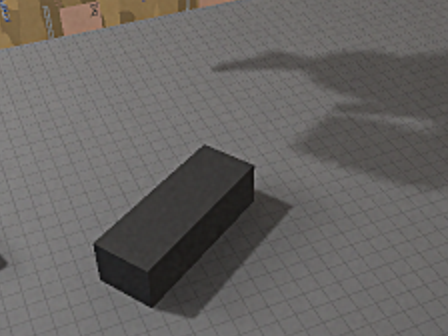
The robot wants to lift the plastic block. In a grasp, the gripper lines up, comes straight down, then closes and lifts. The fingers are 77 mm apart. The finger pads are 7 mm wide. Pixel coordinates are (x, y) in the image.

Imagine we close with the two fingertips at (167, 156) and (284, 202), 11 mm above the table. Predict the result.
It's held firmly, and lifts cleanly.
